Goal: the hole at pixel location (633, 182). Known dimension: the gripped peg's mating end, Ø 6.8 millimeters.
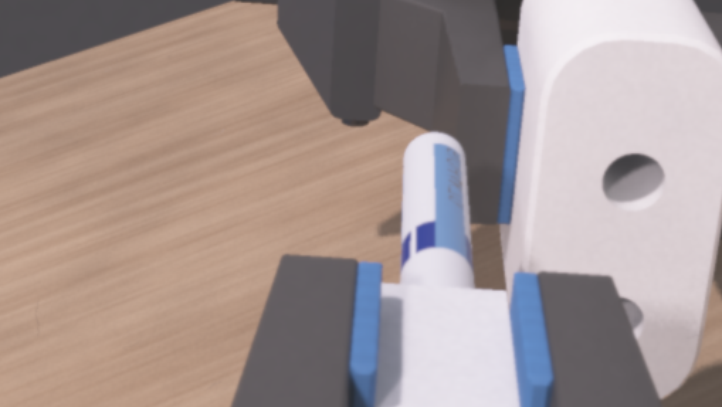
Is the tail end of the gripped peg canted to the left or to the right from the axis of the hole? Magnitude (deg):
0°
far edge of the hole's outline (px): (638, 210)
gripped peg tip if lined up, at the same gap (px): (639, 198)
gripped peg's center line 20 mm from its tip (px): (436, 242)
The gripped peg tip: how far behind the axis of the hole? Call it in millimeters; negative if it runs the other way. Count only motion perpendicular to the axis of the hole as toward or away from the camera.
-9
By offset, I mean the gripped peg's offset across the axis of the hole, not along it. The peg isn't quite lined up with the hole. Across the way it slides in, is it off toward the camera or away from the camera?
toward
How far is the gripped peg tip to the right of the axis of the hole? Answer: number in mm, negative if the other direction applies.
-22
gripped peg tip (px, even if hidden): (434, 158)
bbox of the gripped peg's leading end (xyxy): [410, 136, 458, 179]
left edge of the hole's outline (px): (602, 187)
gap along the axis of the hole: 4 mm
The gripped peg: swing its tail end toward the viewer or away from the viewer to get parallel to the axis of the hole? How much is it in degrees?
0°
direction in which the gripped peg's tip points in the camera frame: [-0.02, -0.36, 0.93]
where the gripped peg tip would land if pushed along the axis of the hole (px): (433, 142)
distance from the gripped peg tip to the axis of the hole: 24 mm
